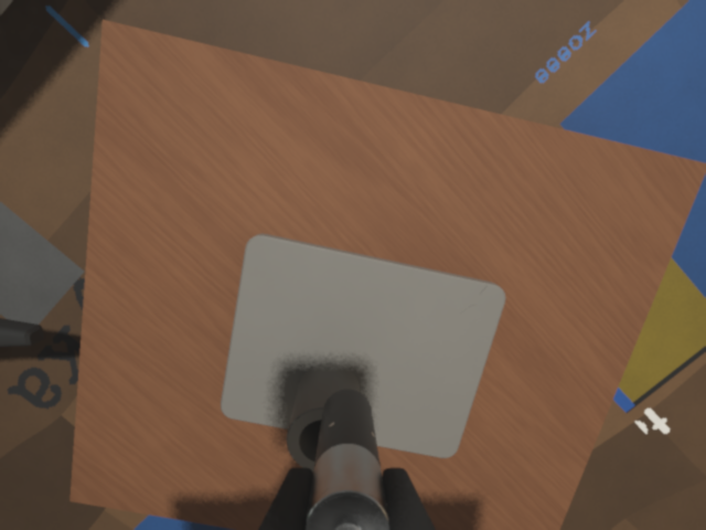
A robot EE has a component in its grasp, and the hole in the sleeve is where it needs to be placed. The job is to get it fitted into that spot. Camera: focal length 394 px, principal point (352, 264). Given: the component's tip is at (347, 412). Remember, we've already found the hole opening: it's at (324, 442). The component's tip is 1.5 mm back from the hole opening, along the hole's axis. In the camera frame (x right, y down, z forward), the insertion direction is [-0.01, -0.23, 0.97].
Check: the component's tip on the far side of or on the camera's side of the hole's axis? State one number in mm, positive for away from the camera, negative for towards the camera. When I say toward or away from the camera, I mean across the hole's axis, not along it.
-11.2
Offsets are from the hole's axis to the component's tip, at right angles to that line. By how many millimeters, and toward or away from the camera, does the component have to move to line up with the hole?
11.2 mm away from the camera.
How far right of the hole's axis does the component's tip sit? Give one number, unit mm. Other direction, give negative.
+6.3
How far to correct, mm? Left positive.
6.3 mm
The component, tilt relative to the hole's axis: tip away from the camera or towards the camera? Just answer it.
Away
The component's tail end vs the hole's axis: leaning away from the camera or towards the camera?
Towards
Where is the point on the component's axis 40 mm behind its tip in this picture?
(347, 497)
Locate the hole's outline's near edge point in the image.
(325, 419)
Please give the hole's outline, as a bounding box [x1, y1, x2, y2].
[299, 419, 349, 463]
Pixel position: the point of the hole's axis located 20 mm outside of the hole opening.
(319, 494)
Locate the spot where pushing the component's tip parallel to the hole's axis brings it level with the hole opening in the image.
(347, 410)
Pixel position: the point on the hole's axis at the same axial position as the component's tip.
(323, 445)
